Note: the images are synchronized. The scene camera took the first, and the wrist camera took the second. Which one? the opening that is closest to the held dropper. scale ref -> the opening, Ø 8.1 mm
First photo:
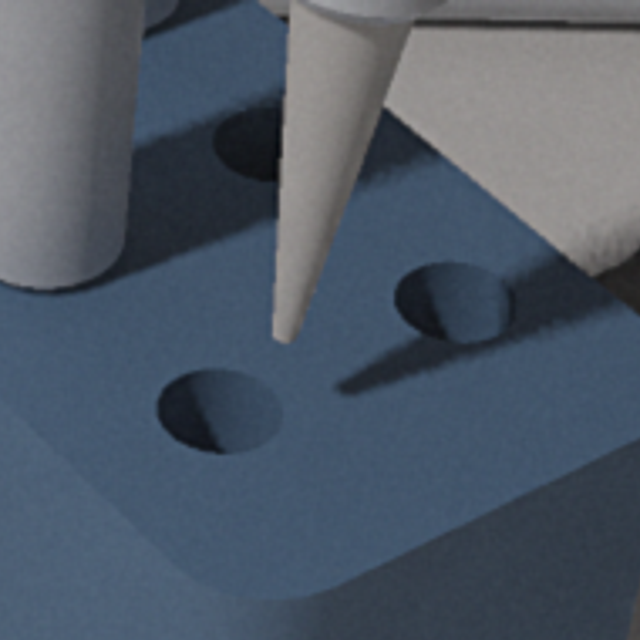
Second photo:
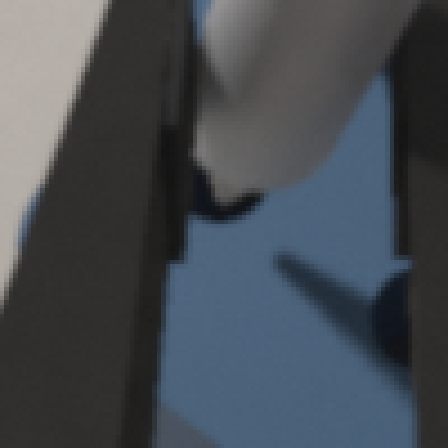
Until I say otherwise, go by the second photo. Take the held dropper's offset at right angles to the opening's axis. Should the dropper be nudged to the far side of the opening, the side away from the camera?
Yes

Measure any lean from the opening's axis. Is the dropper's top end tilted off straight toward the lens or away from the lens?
Toward the lens, 4 degrees.

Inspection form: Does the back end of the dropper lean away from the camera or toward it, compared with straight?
The back end leans 4° toward the camera.

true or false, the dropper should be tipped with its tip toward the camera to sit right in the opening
true

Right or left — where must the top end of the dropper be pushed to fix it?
It must be pushed to the left.
